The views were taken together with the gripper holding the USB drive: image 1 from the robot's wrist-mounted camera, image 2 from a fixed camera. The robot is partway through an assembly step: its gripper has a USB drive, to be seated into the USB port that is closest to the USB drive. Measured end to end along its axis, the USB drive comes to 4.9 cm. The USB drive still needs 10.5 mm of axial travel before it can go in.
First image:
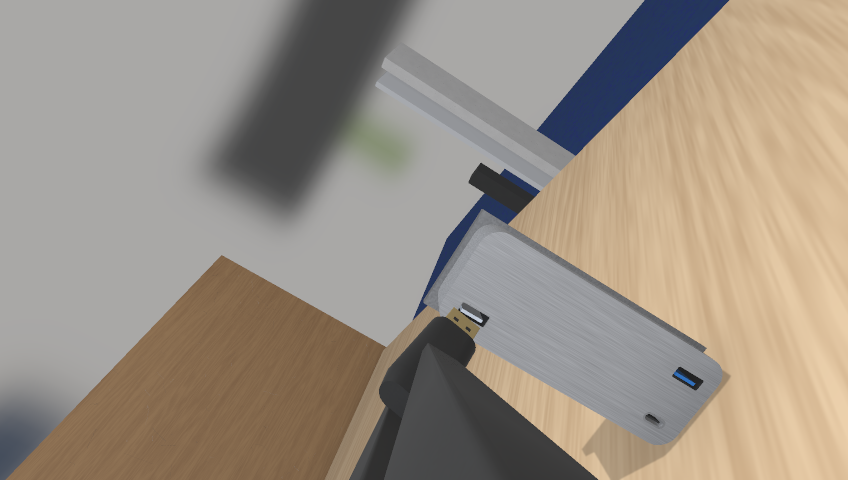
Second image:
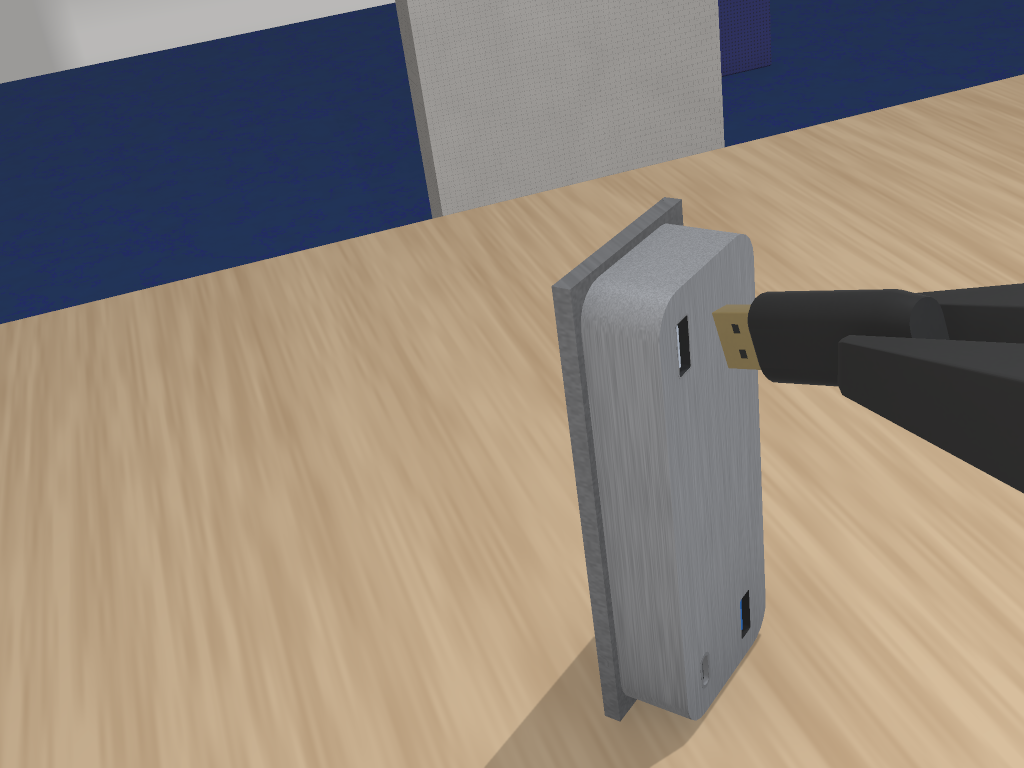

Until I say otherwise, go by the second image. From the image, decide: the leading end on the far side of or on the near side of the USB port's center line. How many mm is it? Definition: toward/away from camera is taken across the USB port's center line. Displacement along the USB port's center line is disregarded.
3.5 mm to the near side

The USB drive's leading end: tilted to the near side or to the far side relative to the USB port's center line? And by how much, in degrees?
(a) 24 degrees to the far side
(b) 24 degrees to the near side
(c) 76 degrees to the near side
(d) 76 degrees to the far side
a

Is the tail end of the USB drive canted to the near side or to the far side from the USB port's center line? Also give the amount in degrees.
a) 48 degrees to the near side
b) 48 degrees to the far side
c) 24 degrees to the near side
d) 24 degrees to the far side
c

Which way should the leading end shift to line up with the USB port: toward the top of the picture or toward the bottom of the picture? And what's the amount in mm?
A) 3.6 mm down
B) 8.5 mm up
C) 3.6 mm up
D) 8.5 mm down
A

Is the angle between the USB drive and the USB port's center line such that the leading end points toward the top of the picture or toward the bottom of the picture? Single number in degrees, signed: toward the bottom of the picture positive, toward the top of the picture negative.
6

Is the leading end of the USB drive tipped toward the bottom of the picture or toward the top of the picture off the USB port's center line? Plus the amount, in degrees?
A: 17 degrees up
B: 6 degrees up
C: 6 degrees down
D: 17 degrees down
C

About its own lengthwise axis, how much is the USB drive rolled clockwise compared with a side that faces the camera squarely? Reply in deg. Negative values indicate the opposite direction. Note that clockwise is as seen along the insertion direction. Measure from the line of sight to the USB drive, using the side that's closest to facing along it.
-24
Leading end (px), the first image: (463, 321)
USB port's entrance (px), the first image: (473, 314)
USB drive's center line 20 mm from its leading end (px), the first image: (443, 348)
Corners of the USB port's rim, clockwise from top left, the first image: (463, 301), (489, 317), (483, 327), (456, 312)
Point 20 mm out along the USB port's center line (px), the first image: (480, 336)
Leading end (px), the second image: (727, 336)
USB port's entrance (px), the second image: (683, 346)
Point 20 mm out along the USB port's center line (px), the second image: (774, 364)
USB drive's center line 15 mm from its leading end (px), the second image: (782, 337)
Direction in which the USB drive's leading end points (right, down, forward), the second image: [-0.55, -0.05, 0.83]
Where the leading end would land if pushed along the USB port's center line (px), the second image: (679, 327)
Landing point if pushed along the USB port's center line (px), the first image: (461, 310)

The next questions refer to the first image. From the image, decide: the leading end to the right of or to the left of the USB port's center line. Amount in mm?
4.0 mm left

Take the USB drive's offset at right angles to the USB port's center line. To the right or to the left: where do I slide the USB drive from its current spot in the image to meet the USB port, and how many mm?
To the right, 4.0 mm

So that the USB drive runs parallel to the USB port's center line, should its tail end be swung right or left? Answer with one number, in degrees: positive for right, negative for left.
25

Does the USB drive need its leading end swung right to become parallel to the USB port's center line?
No
